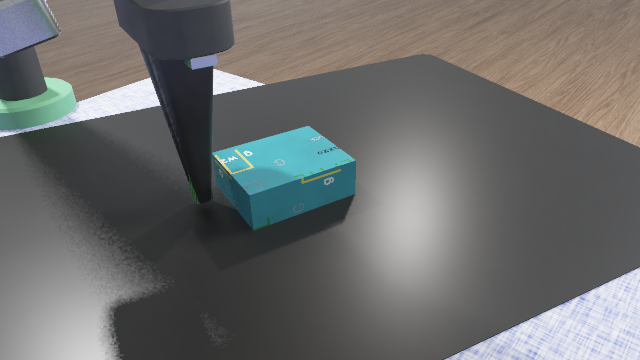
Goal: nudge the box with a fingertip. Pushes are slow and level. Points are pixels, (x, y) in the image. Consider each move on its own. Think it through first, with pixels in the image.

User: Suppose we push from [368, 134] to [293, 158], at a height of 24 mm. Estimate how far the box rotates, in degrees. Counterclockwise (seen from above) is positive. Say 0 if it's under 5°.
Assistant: Center of mass: [283, 173]
The line of the push goes through the center of mass.
That leaves almost no lever to turn it.
Answer: 0

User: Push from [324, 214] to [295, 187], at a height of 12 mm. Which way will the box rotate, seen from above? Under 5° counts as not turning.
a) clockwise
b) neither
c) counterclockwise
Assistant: Center of mass: [283, 173]
The line of the push goes through the center of mass.
That leaves almost no lever to turn it.
Answer: b

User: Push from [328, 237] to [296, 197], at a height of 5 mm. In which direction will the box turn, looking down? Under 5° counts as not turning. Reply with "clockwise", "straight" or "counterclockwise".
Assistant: Center of mass: [283, 173]
Looking along the push, its line passes 1 mm right of the center of mass.
That leaves almost no lever to turn it.
Answer: straight
